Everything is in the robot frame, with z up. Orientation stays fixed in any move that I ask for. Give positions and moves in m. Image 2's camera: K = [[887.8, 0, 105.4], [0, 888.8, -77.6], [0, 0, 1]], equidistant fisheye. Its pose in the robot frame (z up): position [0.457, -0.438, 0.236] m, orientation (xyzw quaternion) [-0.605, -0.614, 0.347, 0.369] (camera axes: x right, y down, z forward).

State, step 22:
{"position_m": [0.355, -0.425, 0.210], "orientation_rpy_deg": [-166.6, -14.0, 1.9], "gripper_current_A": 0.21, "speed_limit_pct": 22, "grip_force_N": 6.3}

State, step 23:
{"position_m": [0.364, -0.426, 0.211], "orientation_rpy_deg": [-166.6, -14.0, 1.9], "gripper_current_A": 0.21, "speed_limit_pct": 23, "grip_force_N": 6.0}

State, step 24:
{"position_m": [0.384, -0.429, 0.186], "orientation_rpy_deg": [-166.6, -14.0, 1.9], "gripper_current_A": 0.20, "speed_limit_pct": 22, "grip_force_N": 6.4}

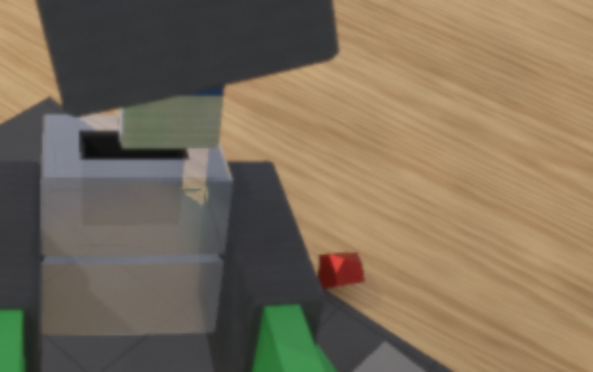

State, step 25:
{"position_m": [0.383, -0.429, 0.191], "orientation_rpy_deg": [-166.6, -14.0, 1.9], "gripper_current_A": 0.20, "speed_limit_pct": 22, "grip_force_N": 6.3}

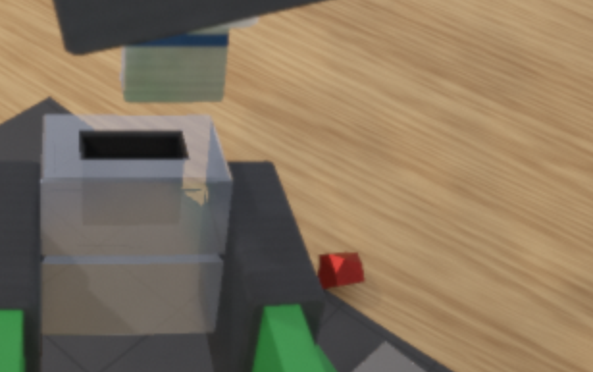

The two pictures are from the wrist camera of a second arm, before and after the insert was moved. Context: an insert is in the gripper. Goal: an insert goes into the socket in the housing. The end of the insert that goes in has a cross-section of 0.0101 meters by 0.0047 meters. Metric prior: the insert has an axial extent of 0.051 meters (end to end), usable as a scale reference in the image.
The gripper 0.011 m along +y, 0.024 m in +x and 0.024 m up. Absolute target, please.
[0.407, -0.418, 0.215]
